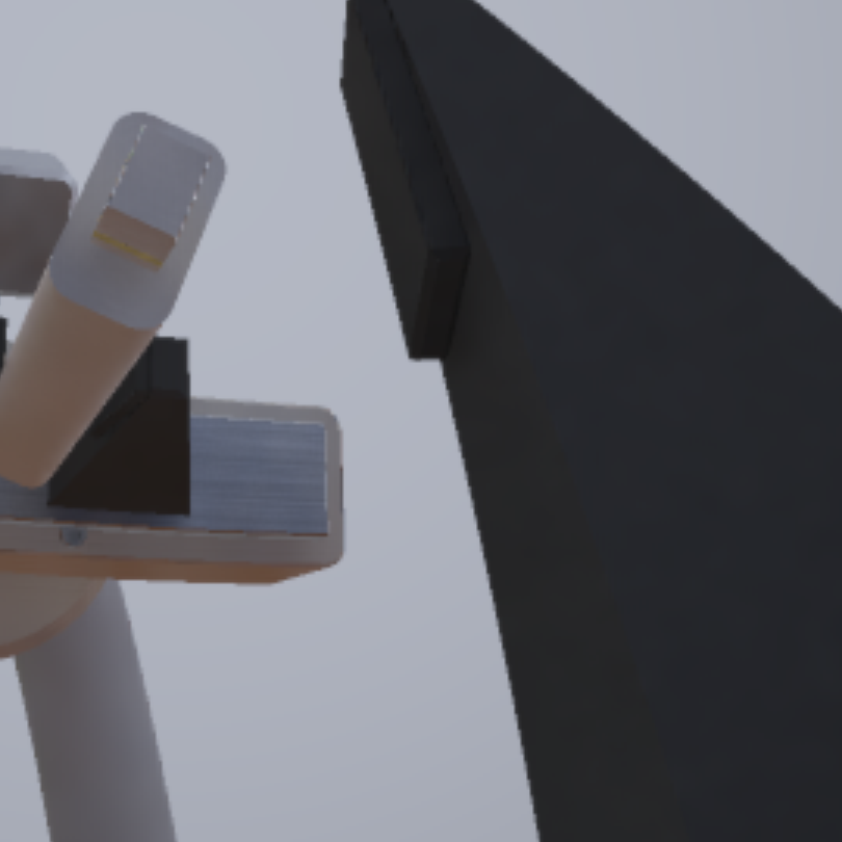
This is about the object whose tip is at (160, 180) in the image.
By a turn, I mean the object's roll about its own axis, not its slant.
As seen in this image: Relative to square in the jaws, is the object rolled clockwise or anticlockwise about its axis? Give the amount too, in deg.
Clockwise, 21°
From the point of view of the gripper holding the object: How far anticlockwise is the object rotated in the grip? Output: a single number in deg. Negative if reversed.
21
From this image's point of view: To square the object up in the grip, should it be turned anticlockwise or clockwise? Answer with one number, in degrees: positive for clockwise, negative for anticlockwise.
-21
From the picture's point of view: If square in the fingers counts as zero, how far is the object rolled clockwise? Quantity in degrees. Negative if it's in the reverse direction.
21
